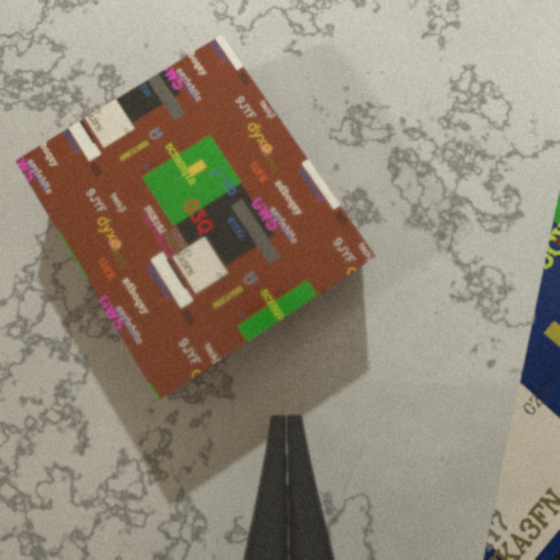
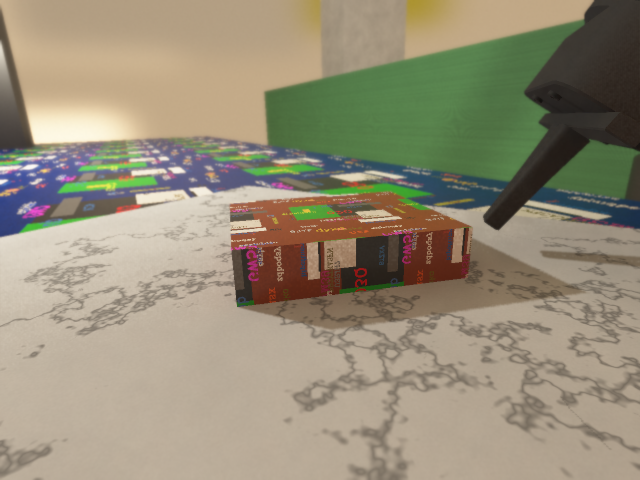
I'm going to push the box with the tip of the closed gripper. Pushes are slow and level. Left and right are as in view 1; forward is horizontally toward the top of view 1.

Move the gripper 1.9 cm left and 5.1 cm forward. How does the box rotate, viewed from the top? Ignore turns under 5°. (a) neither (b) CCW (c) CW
a

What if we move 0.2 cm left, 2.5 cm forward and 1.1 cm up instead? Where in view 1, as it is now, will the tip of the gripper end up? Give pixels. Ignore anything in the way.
(280, 342)

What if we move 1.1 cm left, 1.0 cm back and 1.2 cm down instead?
(255, 443)
